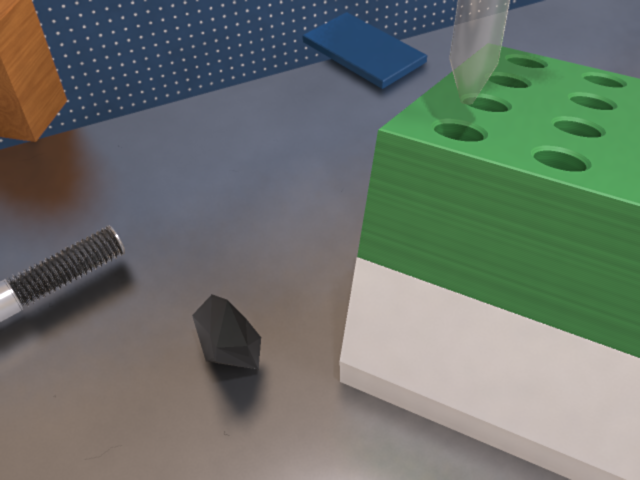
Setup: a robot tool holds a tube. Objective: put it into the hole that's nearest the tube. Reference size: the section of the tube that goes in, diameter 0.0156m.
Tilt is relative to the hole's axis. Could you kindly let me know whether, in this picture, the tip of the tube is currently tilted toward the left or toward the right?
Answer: The tip is tilted toward the right.

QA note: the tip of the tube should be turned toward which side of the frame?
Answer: Left

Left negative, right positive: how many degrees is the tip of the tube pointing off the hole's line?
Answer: 3°
